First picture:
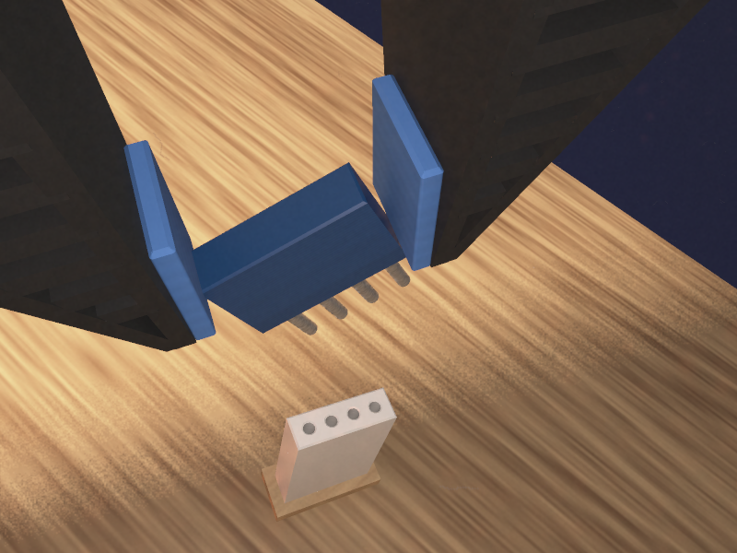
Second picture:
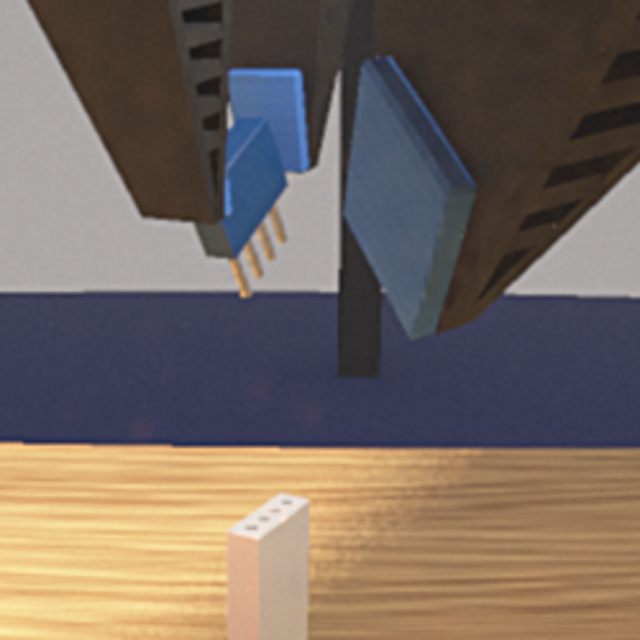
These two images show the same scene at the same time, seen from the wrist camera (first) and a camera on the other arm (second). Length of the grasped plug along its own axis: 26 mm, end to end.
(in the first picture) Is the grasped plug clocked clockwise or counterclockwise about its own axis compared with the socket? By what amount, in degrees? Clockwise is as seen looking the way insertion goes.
3° clockwise
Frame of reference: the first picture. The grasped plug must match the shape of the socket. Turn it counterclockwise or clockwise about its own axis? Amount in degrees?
3° counterclockwise
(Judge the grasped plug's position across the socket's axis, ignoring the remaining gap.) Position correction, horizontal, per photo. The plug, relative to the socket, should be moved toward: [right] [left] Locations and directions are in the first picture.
Right
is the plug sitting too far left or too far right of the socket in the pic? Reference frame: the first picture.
too far left
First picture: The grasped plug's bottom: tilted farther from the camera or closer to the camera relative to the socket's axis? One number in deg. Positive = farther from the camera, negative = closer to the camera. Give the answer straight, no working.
21
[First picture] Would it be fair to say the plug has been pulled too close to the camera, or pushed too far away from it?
pulled
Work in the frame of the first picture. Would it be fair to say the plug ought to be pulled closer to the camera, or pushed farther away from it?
pushed
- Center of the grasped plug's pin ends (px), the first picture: (356, 304)
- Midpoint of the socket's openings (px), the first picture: (342, 416)
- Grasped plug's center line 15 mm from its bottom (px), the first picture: (313, 264)
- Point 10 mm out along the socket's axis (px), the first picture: (350, 396)
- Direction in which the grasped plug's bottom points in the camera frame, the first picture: [0.35, 0.37, 0.86]
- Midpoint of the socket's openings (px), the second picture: (269, 513)
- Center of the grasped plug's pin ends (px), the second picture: (265, 266)
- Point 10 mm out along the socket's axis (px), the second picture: (269, 468)
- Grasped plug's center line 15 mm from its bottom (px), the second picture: (242, 201)
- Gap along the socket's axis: 52.4 mm
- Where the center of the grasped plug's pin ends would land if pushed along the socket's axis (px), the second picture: (265, 529)
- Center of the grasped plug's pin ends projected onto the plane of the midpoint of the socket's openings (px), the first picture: (315, 441)
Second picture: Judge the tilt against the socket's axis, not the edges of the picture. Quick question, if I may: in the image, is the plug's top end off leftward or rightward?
It is off 16° leftward.
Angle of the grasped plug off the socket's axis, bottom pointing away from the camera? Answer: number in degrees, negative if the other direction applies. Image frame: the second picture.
29
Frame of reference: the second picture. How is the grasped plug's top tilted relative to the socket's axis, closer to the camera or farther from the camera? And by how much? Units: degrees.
29° closer
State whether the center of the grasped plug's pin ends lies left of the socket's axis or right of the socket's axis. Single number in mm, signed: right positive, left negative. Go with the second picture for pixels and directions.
-0.8
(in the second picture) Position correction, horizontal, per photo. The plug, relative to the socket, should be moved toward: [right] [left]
Right
